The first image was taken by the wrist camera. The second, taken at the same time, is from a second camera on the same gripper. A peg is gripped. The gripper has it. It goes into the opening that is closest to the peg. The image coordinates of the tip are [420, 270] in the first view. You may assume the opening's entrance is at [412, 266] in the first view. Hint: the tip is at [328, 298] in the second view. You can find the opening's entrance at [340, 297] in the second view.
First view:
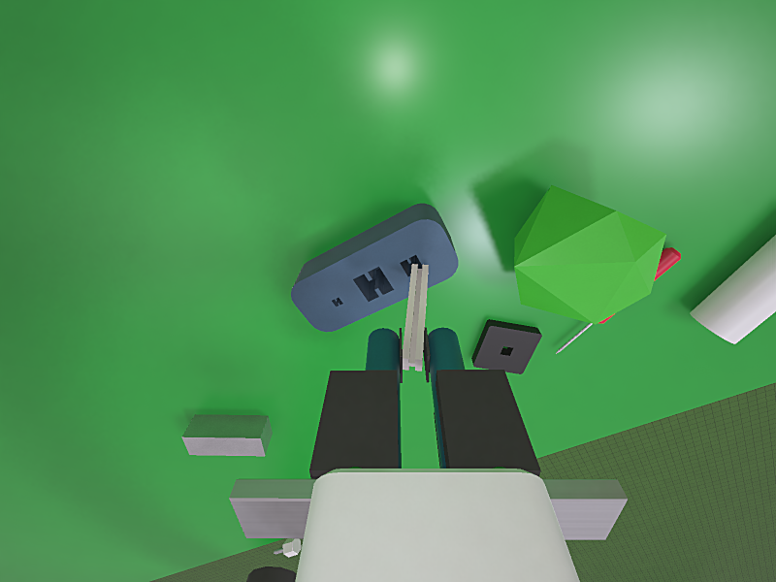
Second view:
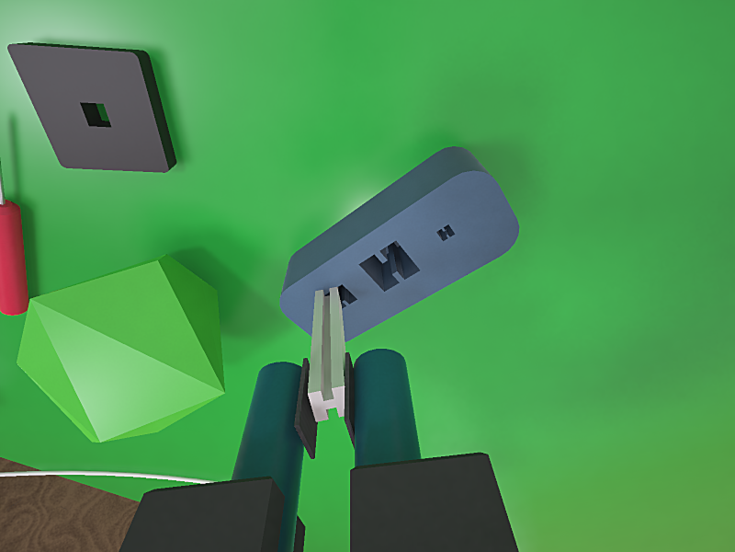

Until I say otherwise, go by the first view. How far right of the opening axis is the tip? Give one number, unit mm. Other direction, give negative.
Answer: 3.9
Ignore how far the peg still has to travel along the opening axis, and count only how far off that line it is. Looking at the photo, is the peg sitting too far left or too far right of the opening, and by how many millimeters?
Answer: Too far right, 3.9 mm
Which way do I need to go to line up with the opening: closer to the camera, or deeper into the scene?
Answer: Closer to the camera.
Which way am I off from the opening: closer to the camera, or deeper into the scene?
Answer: Deeper into the scene.
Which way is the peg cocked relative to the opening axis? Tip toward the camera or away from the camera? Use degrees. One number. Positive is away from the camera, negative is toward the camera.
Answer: -14
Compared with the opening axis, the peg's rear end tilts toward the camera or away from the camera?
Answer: Away
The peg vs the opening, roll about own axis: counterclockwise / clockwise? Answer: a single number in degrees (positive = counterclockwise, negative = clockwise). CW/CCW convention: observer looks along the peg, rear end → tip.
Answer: -28
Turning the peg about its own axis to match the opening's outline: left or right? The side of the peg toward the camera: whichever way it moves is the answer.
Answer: Left
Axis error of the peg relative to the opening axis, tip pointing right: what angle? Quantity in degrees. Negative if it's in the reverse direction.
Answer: 8
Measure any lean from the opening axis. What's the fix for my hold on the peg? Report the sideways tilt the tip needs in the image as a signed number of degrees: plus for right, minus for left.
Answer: -8°
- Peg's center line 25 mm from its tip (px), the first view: [417, 305]
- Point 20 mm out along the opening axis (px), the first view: [413, 285]
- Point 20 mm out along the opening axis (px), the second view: [339, 335]
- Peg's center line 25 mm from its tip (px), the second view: [329, 331]
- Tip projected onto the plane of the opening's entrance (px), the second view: [328, 296]
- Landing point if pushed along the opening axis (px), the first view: [419, 268]
